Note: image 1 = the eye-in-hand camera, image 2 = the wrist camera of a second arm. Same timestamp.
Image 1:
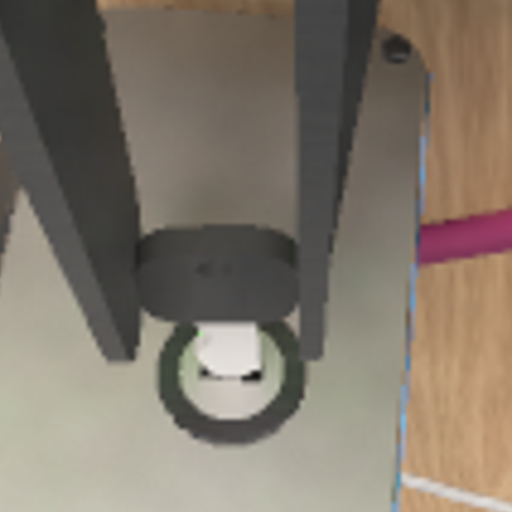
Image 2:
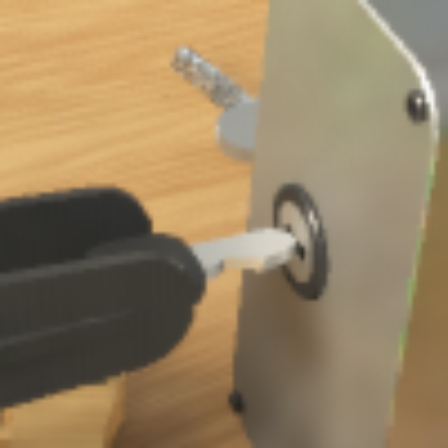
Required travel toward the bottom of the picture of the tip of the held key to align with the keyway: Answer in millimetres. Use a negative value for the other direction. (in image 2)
-0.2
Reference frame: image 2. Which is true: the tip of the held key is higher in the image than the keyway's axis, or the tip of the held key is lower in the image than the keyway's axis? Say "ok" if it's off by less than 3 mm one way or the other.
ok
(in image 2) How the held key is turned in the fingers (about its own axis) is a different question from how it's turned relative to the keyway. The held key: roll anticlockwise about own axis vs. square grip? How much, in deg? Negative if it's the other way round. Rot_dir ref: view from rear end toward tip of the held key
0.0
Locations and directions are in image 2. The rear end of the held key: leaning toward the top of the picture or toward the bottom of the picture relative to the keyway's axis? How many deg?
Up, 0.2°
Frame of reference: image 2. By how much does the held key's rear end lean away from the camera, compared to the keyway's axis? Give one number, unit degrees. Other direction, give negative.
0.2
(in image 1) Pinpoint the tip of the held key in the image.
(230, 368)
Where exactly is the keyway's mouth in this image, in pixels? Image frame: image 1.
(231, 370)
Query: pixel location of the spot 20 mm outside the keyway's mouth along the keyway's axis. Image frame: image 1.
(222, 308)
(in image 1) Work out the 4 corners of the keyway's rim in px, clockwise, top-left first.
(201, 357), (264, 363), (261, 383), (198, 377)
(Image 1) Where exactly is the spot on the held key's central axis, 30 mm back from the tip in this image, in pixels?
(216, 270)
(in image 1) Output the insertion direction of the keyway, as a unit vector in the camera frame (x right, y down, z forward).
[-0.02, 0.37, 0.93]
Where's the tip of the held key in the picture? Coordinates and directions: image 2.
(294, 243)
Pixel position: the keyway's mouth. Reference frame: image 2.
(295, 242)
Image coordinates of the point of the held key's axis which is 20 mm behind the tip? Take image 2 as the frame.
(188, 266)
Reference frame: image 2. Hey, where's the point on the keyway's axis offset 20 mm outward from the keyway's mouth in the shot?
(190, 265)
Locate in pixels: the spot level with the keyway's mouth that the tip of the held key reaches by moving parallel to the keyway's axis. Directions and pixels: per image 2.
(295, 243)
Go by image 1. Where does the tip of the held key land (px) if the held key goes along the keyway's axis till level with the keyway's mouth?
(230, 369)
